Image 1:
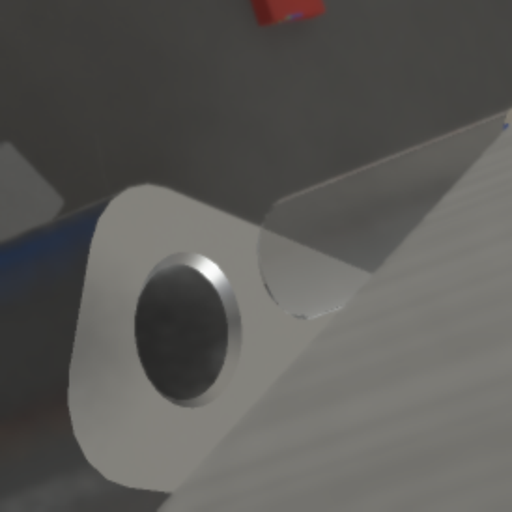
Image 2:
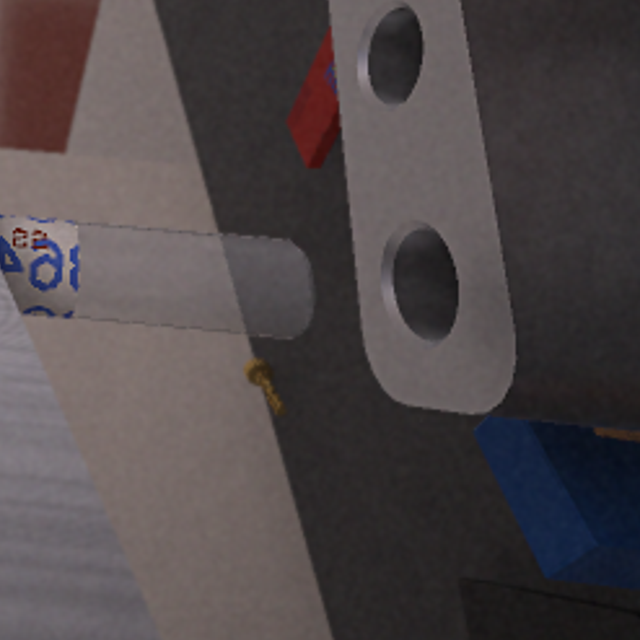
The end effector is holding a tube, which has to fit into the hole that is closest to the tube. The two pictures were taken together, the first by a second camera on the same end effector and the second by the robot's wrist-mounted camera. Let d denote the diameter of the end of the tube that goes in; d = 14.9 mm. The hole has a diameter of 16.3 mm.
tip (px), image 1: (293, 259)
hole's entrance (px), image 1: (191, 327)
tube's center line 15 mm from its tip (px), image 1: (396, 220)
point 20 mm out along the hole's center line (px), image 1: (324, 277)
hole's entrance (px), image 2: (416, 283)
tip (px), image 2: (293, 288)
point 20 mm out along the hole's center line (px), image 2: (280, 270)
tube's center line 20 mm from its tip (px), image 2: (161, 277)
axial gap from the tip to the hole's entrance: 17.1 mm
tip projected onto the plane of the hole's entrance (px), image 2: (408, 299)
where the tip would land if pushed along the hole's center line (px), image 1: (180, 302)
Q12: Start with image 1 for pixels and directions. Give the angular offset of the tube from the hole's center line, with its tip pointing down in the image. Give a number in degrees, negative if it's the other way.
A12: -0.2
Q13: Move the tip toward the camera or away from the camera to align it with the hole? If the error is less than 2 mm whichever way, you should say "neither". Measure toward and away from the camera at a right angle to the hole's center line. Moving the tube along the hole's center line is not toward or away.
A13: neither
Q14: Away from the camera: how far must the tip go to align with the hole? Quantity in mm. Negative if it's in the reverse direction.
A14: +0.9
